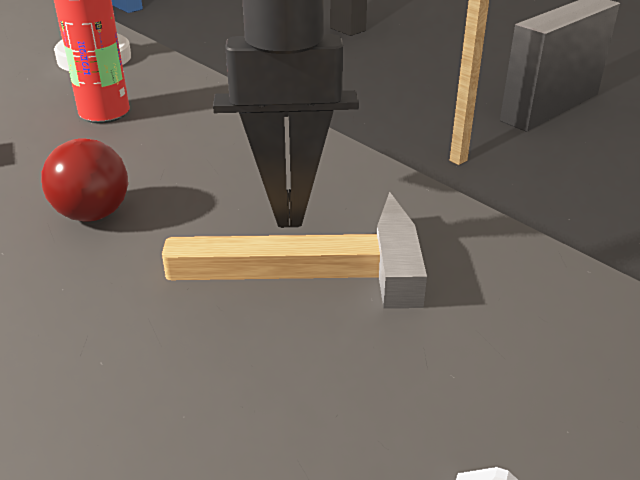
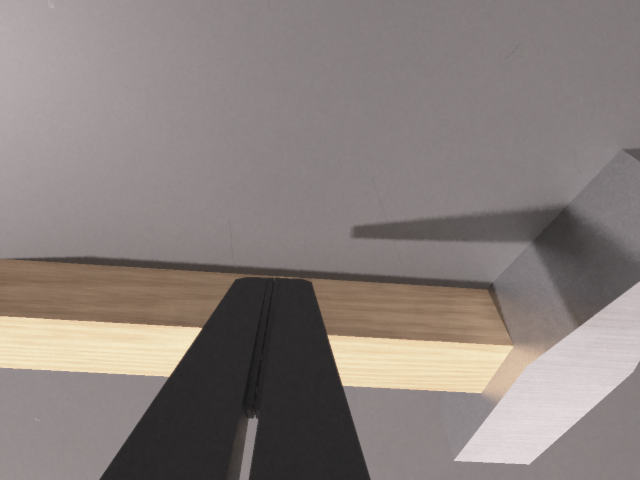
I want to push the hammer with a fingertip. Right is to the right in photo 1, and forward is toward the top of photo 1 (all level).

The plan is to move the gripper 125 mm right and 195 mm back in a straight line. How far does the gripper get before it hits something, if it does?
About 16 mm
